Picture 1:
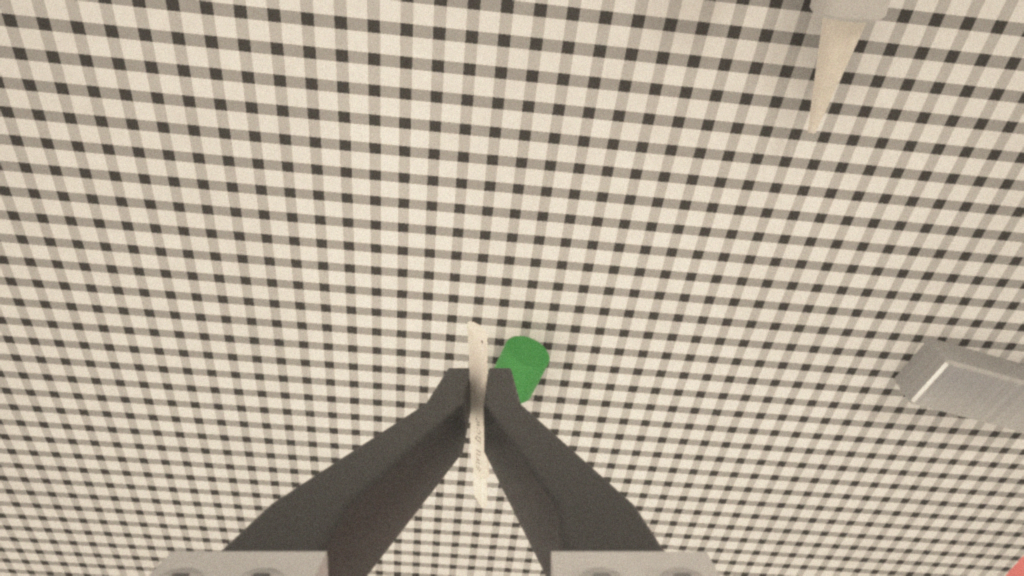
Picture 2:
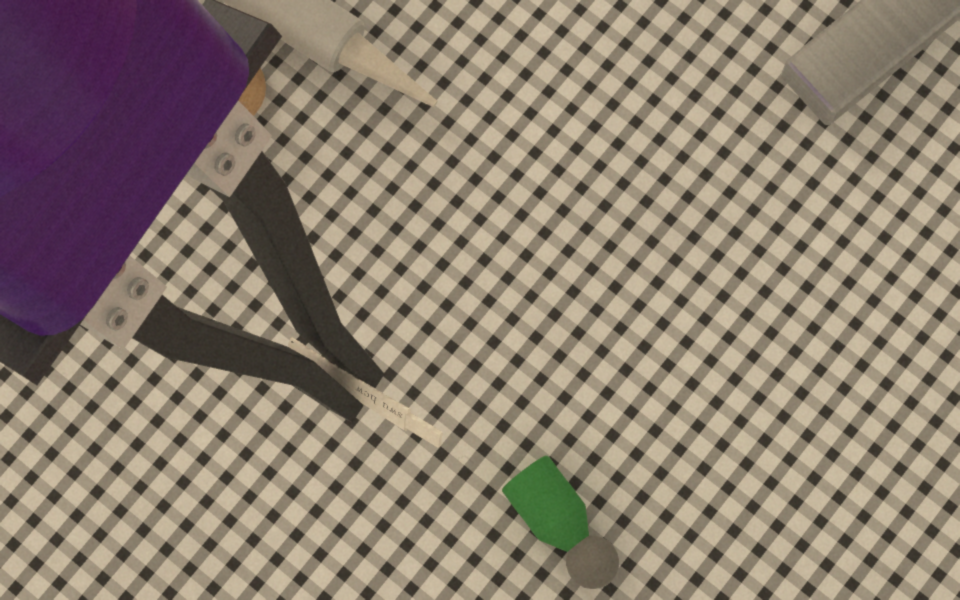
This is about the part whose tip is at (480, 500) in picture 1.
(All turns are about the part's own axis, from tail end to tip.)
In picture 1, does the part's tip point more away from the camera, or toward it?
away
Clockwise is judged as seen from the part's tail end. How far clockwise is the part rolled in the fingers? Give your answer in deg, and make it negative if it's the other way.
-26
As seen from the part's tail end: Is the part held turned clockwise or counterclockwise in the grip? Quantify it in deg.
26 deg counterclockwise
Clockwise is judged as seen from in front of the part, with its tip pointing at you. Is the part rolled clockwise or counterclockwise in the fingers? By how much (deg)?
26 deg clockwise
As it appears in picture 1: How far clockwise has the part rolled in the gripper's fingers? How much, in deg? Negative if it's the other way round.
-26
